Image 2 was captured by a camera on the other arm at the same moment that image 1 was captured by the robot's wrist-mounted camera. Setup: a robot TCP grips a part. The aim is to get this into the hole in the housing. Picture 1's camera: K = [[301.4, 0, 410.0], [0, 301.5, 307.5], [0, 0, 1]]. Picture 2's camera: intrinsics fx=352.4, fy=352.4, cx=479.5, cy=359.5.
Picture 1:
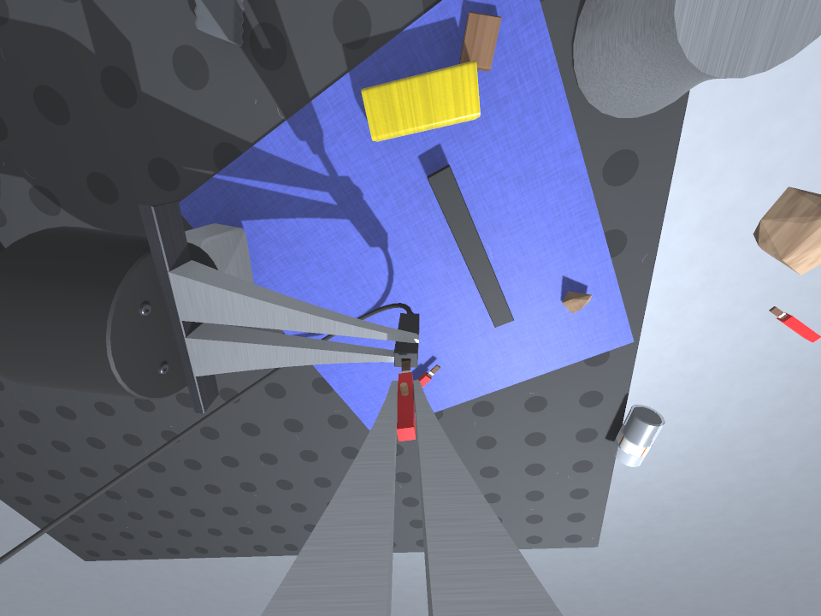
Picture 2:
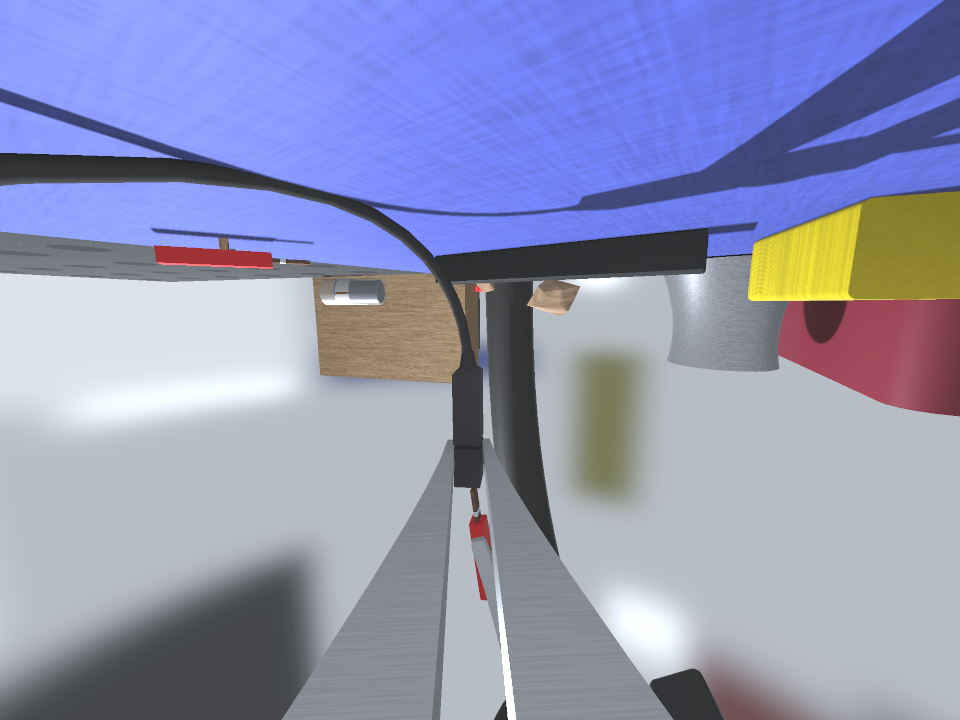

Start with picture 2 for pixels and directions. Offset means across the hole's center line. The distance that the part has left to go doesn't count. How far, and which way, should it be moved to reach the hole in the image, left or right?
1 mm left
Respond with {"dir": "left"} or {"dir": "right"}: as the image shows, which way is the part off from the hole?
{"dir": "right"}
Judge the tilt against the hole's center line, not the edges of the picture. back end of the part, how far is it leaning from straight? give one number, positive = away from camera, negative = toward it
+2.9°
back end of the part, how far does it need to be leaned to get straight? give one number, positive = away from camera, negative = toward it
-2.9°
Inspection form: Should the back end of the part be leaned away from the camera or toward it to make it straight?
The back end should be leaned 2.9° toward the camera.
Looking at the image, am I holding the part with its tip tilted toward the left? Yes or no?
Yes
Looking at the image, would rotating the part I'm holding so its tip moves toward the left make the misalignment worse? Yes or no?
Yes
